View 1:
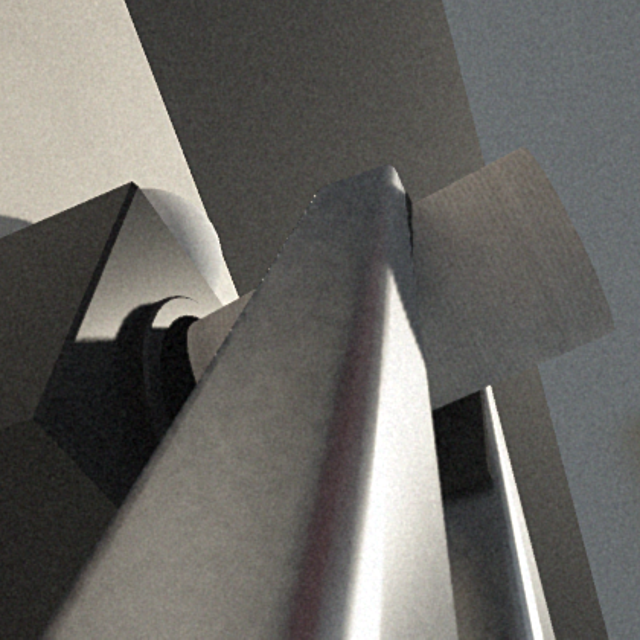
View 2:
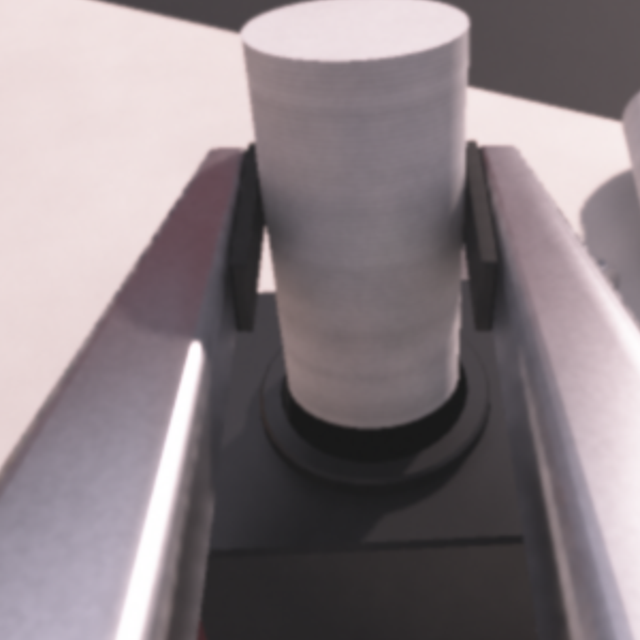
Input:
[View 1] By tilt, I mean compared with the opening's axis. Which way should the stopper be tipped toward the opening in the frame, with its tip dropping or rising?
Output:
rising
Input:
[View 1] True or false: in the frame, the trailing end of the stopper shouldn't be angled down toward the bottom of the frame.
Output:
False
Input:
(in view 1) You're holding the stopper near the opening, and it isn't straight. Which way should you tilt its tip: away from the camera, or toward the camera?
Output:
away
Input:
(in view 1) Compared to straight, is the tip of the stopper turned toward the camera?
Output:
Yes
